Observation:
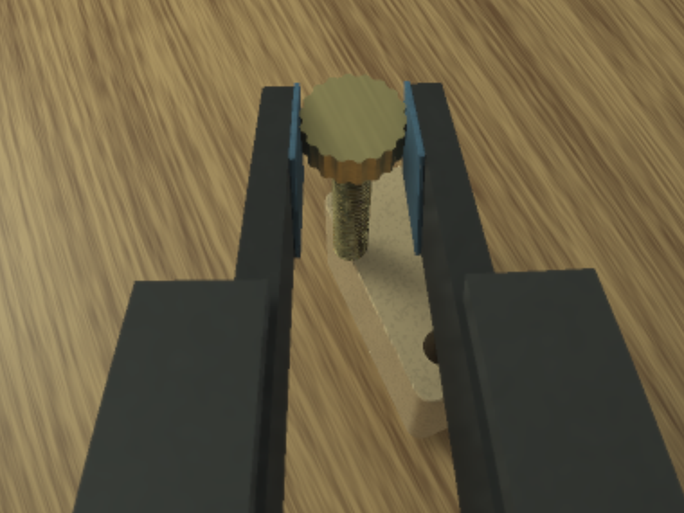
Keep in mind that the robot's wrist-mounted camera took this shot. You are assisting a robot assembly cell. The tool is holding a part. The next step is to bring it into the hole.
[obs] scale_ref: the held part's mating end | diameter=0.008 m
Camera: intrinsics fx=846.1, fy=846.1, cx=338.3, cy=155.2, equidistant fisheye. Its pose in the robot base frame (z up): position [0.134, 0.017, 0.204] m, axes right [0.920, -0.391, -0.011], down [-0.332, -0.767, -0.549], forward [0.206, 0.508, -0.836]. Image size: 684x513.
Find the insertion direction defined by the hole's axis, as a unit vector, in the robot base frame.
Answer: [0.00, 0.00, -1.00]

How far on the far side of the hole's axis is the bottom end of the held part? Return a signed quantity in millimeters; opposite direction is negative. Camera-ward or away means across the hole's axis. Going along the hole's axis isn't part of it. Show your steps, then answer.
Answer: Tip at (350, 246), hole at (442, 346)
Gap along the axis ≈ 2.4 mm
Pushed straight in, it lands at (350, 250)
Its miss has a component of 84.3 px farther from the camera
Scale that way ≈ 4.11 px/mm
Offset = 84.3 / 4.11 = 20.5 mm
Final answer: 20.5

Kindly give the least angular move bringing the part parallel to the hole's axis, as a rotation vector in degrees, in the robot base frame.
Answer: [-1, 0, 0]

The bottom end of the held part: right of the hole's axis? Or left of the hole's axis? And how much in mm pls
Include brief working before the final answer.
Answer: Tip at (350, 246), hole at (442, 346)
Gap along the axis ≈ 2.4 mm
Pushed straight in, it lands at (350, 250)
Its miss has a component of 103.6 px left
Scale that way ≈ 4.5 px/mm
Offset = 103.6 / 4.5 = 23.0 mm
Final answer: 23.0 mm left

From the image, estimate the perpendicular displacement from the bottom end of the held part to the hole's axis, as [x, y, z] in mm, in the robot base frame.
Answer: [9.1, -29.5, 0.0]

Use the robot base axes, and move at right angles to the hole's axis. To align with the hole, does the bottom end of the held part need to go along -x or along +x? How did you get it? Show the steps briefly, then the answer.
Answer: Move right ≈ 23.0 mm, along [0.86, -0.52, 0.00]
Move farther from the camera ≈ -20.5 mm, along [0.52, 0.86, 0.00]
x: 23.0 × 0.86 + -20.5 × 0.52 = 9.1 mm
Final answer: +x

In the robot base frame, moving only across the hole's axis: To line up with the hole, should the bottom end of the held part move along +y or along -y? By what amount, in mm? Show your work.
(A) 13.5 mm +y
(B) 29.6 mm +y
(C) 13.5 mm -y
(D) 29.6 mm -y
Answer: Move right ≈ 23.0 mm, along [0.86, -0.52, 0.00]
Move farther from the camera ≈ -20.5 mm, along [0.52, 0.86, 0.00]
y: 23.0 × -0.52 + -20.5 × 0.86 = -29.6 mm
Final answer: D

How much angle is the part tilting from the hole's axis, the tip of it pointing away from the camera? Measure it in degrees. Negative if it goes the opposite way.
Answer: 0

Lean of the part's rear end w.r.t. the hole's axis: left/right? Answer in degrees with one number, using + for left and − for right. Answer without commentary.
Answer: -1

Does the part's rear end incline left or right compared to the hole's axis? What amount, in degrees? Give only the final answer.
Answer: 1° right

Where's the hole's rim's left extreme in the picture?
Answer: (423, 344)

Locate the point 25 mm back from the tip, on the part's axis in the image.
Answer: (351, 190)

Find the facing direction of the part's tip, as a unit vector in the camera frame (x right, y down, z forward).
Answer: [0.00, 0.54, 0.84]

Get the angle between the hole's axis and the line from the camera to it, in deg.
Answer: 21

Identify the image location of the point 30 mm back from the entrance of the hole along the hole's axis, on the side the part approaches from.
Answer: (459, 290)
